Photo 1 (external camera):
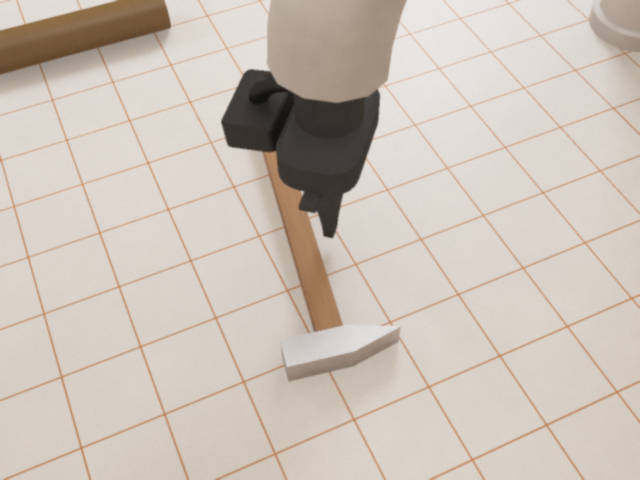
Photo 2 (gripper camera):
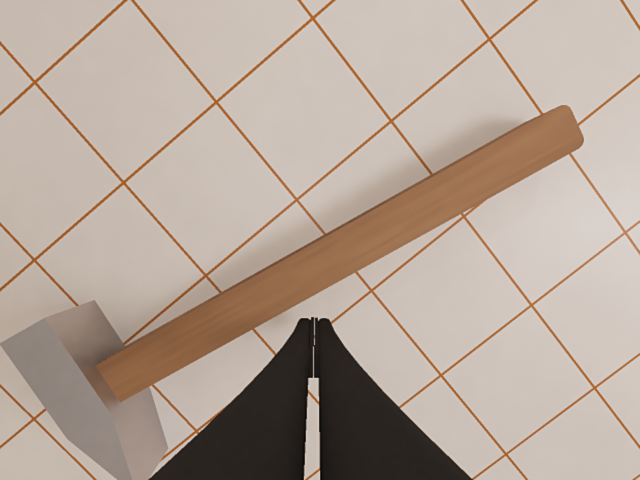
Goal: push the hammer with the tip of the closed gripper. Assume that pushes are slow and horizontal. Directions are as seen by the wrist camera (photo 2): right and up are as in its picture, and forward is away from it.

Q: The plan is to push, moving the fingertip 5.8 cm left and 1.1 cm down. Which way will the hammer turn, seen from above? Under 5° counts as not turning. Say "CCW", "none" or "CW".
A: CCW
